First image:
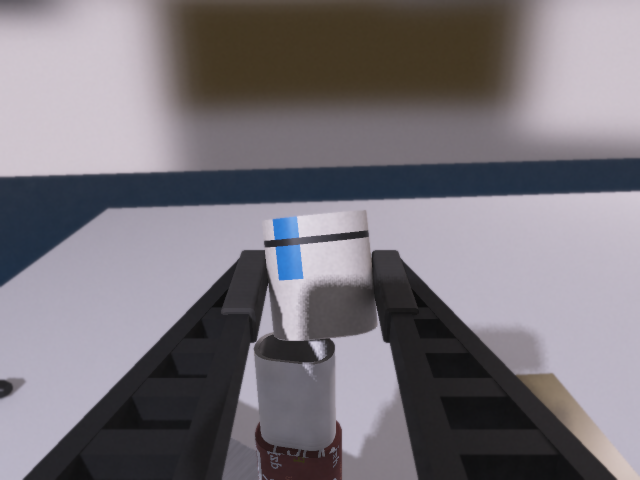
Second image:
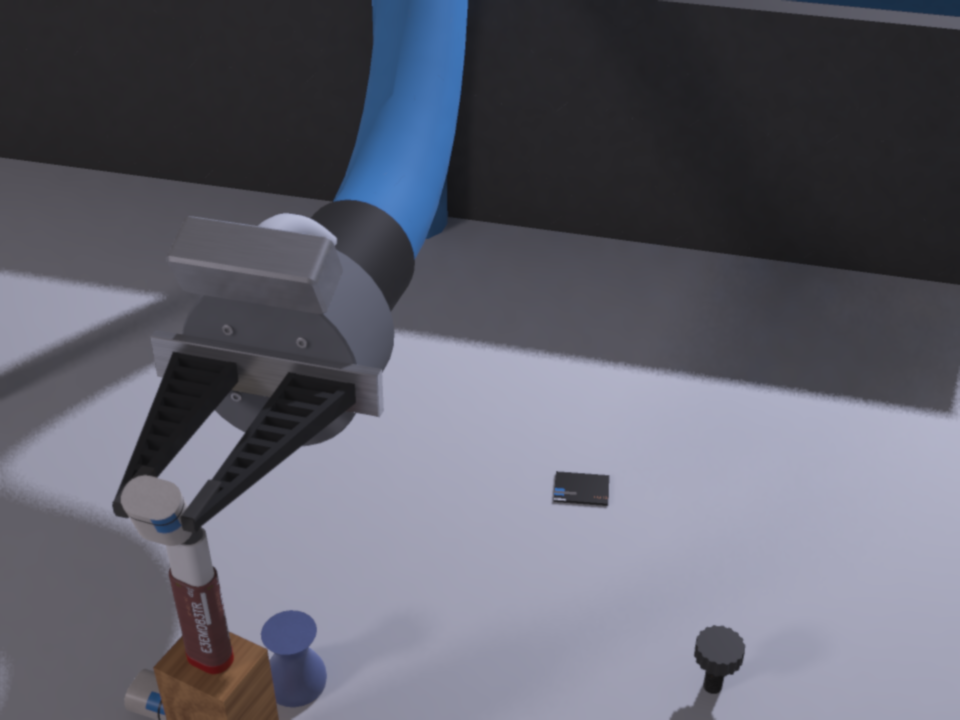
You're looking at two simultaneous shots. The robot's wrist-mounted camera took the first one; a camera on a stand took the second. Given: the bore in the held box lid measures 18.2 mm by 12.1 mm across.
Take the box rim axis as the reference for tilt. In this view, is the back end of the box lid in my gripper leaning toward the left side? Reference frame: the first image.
Yes
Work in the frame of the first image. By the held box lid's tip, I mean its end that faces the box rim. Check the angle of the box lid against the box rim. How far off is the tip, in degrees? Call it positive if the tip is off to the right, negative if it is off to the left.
+4°
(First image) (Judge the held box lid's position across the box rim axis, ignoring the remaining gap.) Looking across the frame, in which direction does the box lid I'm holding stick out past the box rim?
To the right.
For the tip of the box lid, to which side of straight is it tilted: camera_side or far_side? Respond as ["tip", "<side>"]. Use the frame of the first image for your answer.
["tip", "camera_side"]
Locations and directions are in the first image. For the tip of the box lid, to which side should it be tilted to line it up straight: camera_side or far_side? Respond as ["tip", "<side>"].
["tip", "far_side"]
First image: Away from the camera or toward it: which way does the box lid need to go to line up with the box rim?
toward
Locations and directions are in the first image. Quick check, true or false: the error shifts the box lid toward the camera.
False
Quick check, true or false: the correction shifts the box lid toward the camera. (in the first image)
True
